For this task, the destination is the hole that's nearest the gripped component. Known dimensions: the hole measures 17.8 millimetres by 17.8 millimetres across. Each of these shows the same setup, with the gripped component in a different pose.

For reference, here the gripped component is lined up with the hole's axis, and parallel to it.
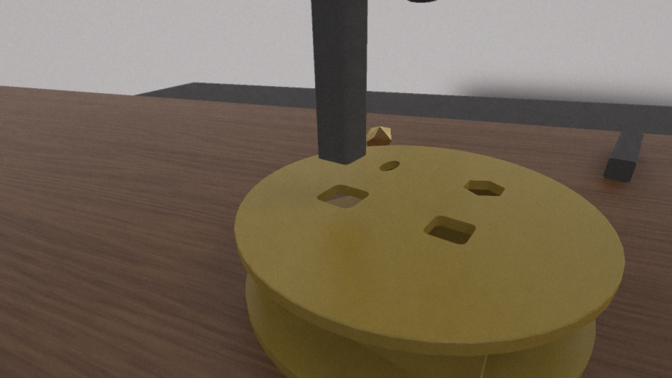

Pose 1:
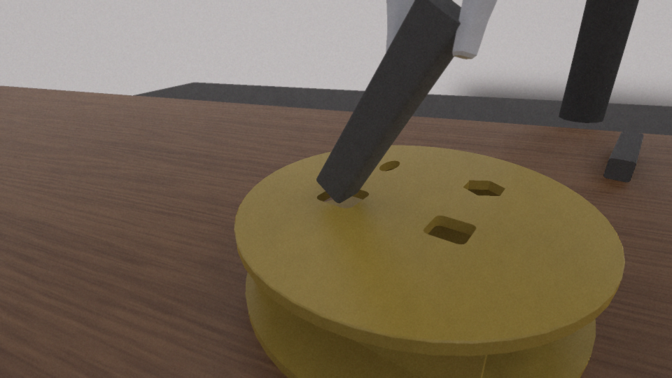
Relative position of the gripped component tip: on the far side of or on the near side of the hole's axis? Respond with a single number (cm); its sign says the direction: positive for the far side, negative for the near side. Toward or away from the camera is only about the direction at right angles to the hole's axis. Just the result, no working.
0.14
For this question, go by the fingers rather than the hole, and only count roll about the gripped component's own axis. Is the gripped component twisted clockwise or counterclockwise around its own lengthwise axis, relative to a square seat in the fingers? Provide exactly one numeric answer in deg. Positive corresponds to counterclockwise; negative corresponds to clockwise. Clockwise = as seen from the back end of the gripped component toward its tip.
26
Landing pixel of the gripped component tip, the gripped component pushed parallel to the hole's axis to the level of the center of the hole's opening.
(337, 194)

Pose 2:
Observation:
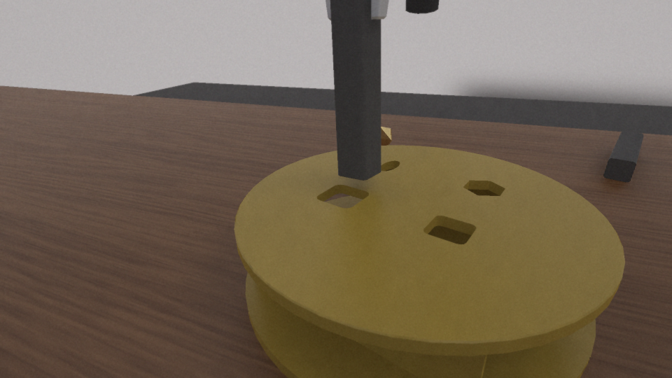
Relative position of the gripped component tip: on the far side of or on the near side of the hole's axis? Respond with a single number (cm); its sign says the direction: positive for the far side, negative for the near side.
0.96
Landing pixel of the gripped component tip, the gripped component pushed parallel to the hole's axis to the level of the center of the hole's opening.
(359, 185)
